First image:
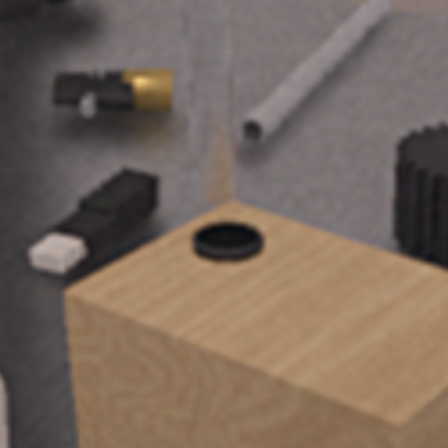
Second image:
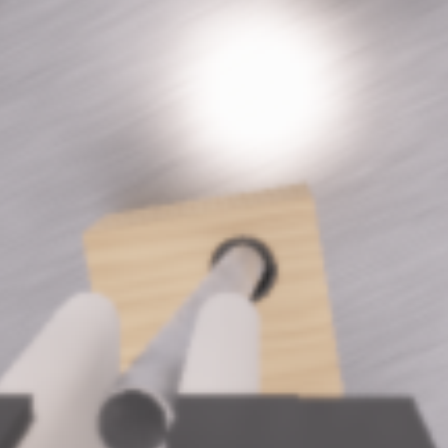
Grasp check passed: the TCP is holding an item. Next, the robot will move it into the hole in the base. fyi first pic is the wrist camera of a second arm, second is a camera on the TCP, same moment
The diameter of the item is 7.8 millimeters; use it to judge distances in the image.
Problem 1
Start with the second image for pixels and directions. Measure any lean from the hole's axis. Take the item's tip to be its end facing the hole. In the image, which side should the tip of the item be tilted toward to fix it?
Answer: Left
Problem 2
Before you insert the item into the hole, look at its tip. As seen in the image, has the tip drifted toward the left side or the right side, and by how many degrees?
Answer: The right side, 3.9 degrees
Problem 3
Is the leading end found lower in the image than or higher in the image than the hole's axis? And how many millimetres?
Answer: higher, 1.9 mm
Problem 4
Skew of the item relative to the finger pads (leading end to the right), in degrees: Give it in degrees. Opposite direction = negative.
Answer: 3.9
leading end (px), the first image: (219, 194)
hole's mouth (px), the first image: (227, 235)
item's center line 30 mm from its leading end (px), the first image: (204, 29)
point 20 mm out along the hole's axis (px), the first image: (225, 130)
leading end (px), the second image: (242, 266)
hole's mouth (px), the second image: (243, 271)
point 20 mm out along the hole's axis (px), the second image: (241, 286)
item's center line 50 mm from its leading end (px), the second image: (215, 305)
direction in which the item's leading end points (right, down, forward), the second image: [0.10, -0.16, 0.98]
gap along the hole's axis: 7.5 mm
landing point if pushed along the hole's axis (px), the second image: (242, 261)
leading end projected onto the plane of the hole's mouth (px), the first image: (220, 232)
